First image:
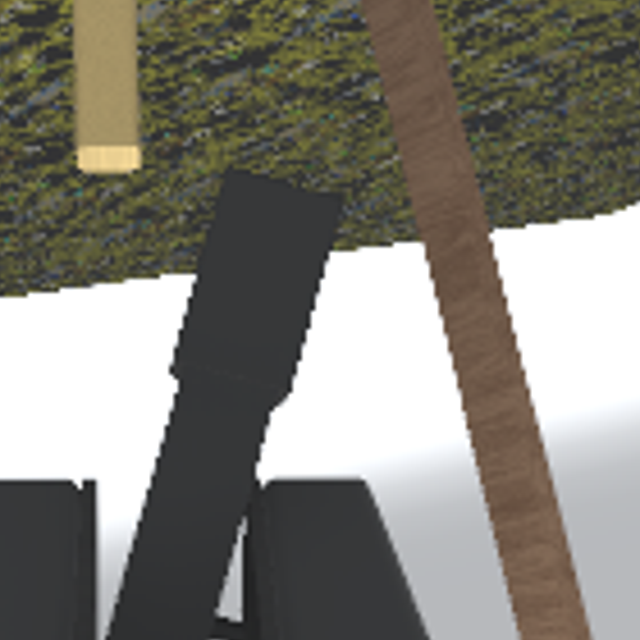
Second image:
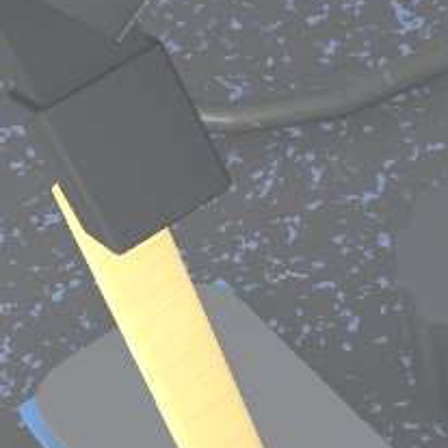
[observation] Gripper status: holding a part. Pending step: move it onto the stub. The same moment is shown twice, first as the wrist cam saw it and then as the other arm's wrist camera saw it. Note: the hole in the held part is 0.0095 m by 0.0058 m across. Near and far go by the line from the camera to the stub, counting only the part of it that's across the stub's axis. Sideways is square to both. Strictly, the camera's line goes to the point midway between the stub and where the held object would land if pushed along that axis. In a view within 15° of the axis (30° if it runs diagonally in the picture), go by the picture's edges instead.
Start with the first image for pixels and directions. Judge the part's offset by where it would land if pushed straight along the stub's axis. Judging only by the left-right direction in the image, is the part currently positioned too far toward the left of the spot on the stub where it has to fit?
No

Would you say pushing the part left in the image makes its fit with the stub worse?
No

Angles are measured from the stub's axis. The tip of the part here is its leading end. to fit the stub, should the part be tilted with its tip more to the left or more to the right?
left

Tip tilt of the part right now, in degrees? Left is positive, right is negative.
-17°

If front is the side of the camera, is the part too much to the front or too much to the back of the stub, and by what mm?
Too much to the front, 0.6 mm.
